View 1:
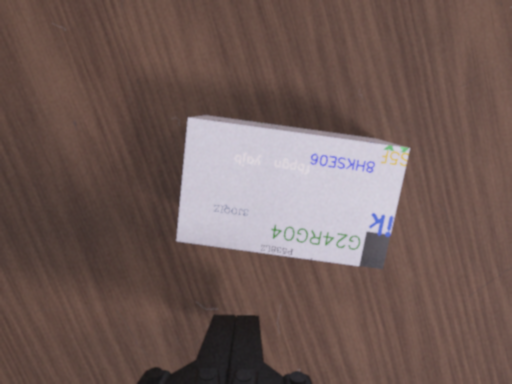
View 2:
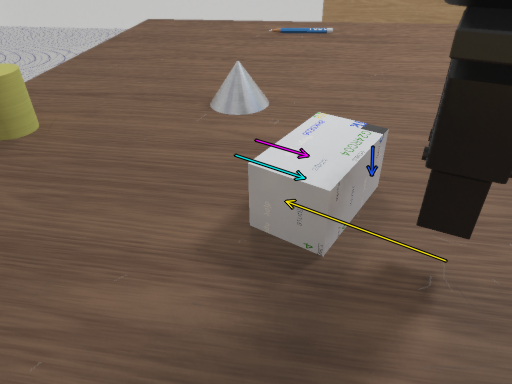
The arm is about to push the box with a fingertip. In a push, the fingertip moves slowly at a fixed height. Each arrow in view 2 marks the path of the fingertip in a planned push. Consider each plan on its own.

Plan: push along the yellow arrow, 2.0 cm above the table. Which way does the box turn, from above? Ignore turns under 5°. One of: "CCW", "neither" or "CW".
CW

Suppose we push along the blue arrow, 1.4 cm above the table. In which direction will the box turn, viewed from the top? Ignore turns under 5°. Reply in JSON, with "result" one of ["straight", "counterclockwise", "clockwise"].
{"result": "clockwise"}
